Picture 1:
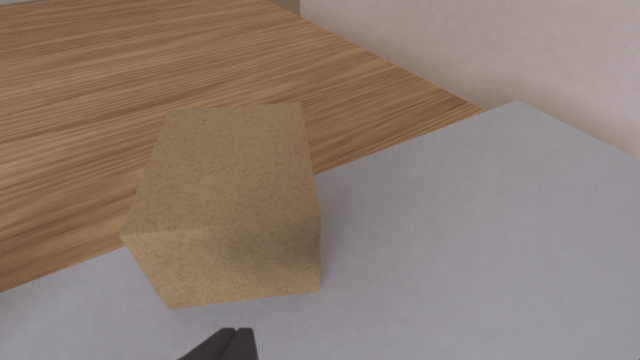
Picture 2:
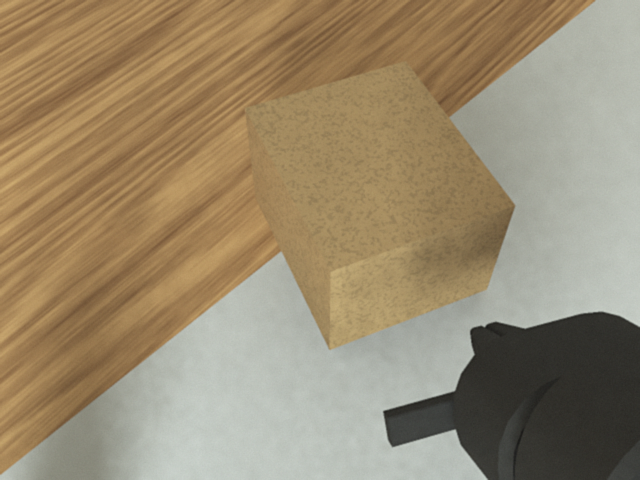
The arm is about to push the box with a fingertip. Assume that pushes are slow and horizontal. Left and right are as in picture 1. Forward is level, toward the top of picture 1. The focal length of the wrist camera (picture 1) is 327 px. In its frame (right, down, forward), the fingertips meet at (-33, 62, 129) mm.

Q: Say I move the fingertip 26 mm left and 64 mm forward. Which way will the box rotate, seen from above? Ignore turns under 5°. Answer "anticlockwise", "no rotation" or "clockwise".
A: clockwise

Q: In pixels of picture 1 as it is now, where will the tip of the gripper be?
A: (211, 215)

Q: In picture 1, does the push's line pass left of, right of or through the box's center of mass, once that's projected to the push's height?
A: Left of it
